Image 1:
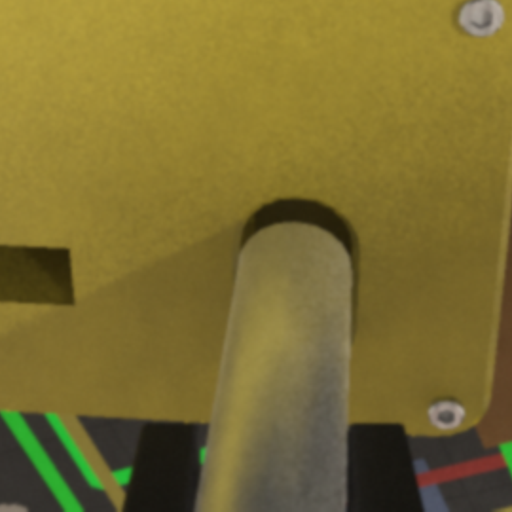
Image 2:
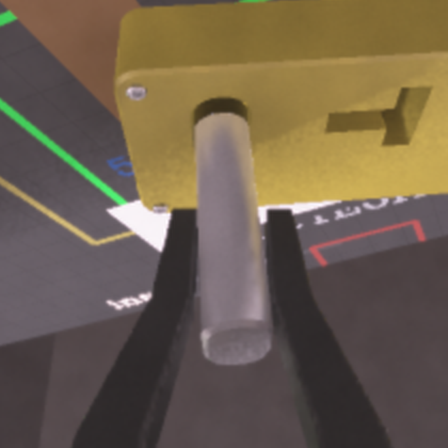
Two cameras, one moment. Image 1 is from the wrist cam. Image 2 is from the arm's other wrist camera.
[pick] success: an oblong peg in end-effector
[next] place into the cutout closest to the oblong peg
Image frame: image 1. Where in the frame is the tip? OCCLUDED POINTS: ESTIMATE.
(294, 303)
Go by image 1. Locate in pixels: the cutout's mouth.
(295, 288)
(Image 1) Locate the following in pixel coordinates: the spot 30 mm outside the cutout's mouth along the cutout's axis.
(275, 485)
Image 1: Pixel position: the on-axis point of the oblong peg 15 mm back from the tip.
(285, 394)
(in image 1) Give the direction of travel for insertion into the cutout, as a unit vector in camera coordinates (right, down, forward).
[0.08, -0.43, 0.90]
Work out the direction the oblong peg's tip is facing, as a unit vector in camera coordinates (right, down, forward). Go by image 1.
[0.08, -0.43, 0.90]
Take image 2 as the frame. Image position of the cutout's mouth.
(221, 130)
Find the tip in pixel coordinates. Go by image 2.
(221, 140)
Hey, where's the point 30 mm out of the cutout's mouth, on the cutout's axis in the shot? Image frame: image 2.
(230, 247)
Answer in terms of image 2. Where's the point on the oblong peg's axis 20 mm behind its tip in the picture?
(227, 215)
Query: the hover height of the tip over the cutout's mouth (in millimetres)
3
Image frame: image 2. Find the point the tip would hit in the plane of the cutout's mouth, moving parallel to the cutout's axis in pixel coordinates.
(221, 130)
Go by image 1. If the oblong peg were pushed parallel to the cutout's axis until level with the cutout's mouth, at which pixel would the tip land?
(296, 287)
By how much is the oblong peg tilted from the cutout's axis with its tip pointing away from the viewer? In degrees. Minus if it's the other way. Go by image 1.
0
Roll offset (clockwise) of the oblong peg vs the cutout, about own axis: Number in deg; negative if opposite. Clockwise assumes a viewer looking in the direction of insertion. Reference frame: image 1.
0
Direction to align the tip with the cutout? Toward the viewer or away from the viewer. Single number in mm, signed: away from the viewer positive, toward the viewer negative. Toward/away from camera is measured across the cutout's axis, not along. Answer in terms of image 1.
0
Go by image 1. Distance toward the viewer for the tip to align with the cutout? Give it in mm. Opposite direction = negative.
0
